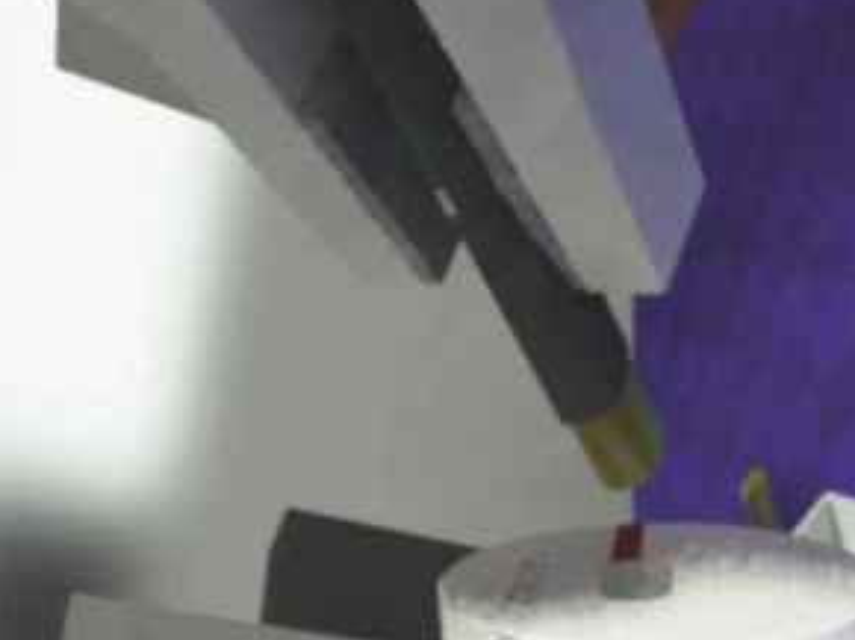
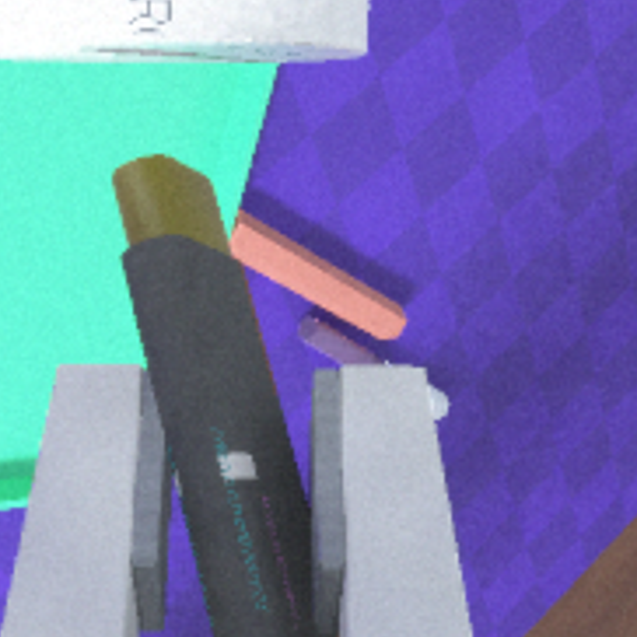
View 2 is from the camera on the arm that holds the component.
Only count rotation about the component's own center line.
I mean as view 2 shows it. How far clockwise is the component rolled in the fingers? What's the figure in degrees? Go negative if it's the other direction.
-25
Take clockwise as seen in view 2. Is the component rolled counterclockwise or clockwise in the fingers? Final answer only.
Counterclockwise
